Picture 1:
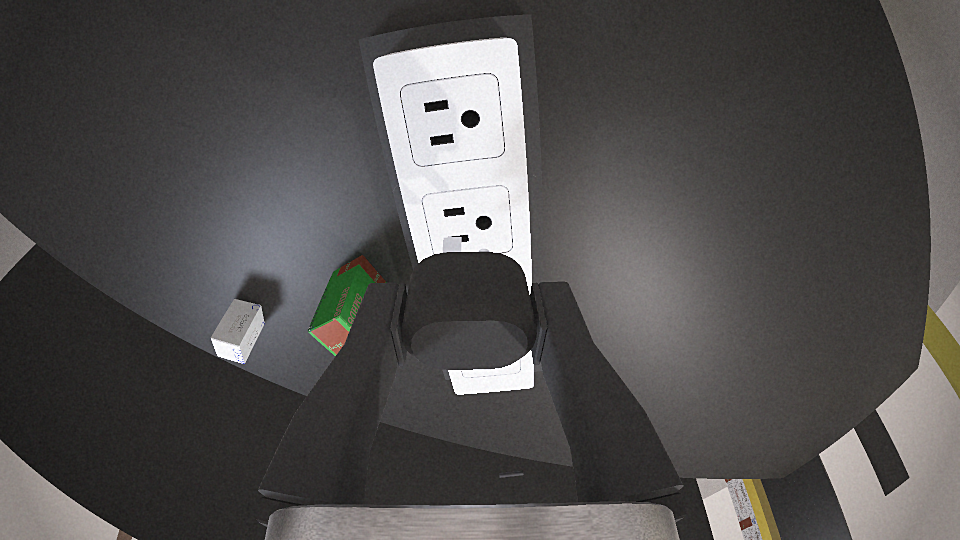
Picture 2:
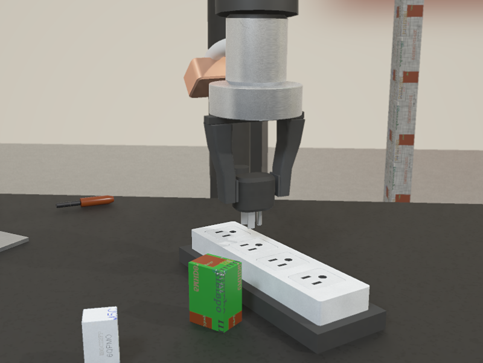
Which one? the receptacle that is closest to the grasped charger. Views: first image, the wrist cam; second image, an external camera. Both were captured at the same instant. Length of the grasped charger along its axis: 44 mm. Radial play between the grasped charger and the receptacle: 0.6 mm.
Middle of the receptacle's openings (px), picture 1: [469, 224]
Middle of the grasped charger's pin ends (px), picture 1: [467, 253]
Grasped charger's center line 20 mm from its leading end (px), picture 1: [468, 289]
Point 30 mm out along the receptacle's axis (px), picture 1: [469, 269]
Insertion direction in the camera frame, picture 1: [-0.02, -0.61, 0.79]
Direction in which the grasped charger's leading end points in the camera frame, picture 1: [-0.03, -0.61, 0.79]
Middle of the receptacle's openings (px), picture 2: [253, 246]
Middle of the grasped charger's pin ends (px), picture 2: [253, 225]
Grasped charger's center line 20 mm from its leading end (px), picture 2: [253, 203]
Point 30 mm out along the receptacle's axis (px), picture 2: [253, 212]
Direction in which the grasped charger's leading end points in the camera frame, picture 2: [-0.01, 0.97, 0.23]
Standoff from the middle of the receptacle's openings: 19.0 mm
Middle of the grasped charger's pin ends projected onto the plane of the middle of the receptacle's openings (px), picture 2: [253, 246]
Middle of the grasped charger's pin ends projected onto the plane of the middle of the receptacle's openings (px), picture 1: [467, 226]
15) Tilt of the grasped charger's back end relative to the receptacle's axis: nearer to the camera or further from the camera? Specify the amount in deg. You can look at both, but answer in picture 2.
0°
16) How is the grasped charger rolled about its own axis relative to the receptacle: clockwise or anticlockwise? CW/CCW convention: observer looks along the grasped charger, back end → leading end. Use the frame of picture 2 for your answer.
Clockwise
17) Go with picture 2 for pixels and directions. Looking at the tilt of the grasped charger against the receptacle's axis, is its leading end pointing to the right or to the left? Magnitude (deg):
1° left
